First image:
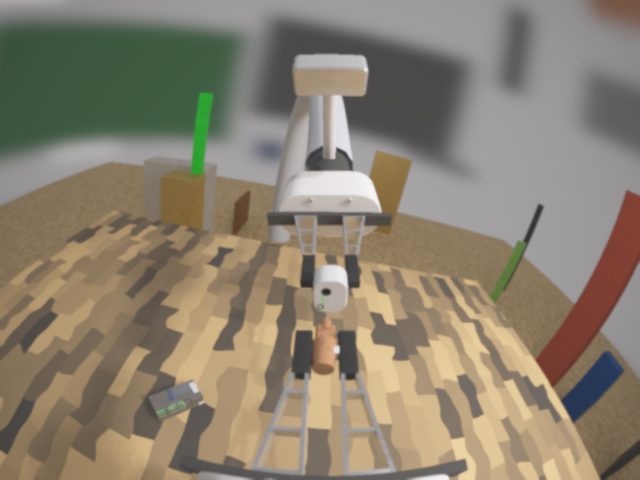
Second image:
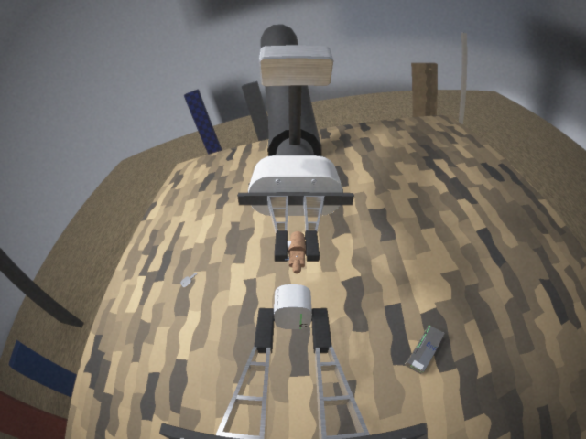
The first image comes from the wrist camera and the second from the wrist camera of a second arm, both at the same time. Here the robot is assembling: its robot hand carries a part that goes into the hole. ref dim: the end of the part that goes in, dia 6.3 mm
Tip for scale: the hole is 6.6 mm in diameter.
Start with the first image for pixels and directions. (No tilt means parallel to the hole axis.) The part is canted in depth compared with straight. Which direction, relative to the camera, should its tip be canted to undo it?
Toward the camera
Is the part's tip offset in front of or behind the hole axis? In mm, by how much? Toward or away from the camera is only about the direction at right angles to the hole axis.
Behind, 4 mm
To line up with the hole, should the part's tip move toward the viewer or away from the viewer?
Toward
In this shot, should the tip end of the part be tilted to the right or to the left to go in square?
It should be tilted to the left.
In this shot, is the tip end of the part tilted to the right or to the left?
It's tilted to the right.
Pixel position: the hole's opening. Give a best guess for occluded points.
(326, 292)
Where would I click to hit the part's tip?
(326, 320)
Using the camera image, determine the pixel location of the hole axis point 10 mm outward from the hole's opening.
(325, 302)
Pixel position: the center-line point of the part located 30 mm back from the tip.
(323, 361)
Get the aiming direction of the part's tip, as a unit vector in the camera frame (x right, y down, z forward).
[0.05, -0.46, 0.88]
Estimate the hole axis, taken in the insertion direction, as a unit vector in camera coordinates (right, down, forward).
[0.02, -0.50, 0.87]
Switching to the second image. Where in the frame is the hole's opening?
(297, 292)
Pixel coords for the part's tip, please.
(296, 272)
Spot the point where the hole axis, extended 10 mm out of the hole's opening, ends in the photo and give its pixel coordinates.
(297, 280)
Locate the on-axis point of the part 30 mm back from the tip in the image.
(297, 241)
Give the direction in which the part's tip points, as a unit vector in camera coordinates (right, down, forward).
[-0.03, 0.64, -0.76]
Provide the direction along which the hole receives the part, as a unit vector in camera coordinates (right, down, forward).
[0.00, 0.61, -0.79]
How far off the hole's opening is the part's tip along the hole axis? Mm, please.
20 mm
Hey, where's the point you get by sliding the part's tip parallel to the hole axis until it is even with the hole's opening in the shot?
(297, 296)
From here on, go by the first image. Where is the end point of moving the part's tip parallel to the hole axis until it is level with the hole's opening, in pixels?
(326, 297)
